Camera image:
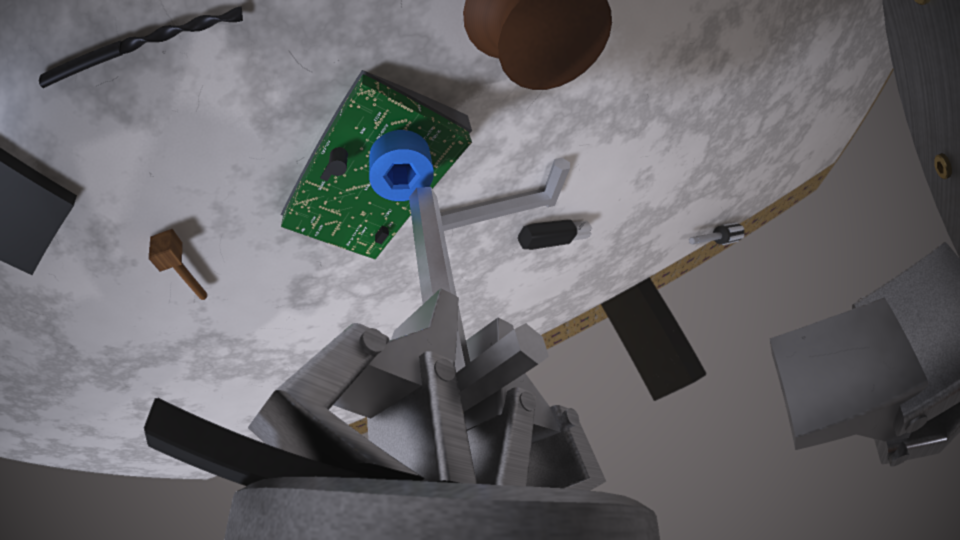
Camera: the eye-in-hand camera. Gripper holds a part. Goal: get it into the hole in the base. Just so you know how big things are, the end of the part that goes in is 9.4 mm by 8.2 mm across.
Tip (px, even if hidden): (422, 195)
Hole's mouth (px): (401, 176)
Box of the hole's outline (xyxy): [387, 165, 415, 186]
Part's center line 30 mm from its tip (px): (433, 262)
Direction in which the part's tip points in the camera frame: [-0.20, -0.76, 0.62]
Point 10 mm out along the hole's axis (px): (403, 195)
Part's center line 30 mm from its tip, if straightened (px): (433, 262)
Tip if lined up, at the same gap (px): (402, 184)
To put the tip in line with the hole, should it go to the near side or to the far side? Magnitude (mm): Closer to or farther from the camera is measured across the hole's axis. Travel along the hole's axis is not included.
Near side, 6.0 mm
